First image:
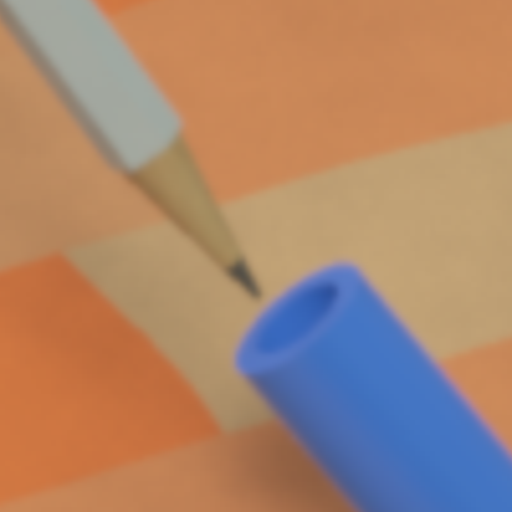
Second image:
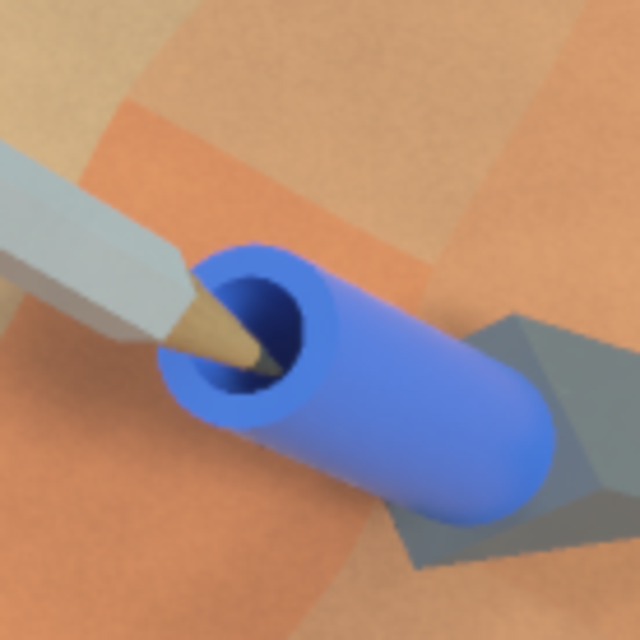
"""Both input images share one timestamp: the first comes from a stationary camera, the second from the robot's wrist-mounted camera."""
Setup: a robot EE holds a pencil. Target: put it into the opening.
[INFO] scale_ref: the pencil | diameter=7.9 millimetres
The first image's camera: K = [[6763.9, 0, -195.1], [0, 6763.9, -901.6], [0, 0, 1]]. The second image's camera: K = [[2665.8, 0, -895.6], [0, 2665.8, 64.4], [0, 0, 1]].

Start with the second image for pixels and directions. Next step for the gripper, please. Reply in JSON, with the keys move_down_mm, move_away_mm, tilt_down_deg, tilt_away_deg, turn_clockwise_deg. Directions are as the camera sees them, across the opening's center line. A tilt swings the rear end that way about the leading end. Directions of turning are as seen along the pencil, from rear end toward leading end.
{"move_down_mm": -1.4, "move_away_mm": 7.4, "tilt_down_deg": 3, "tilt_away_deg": -4, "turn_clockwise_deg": 0}
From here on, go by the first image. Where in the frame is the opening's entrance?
(297, 318)
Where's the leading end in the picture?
(259, 297)
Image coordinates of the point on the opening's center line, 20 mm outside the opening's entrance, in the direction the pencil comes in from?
(165, 160)
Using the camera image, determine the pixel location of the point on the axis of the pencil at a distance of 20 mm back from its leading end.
(132, 126)
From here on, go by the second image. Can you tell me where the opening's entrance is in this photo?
(245, 335)
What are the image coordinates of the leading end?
(276, 371)
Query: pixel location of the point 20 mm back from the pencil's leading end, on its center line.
(125, 282)
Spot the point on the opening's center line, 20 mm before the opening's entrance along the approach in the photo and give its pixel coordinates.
(108, 269)
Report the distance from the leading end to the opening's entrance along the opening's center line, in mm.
6.7
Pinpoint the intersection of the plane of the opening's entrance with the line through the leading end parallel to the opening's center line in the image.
(320, 391)
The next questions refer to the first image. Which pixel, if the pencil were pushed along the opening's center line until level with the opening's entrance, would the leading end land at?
(303, 351)
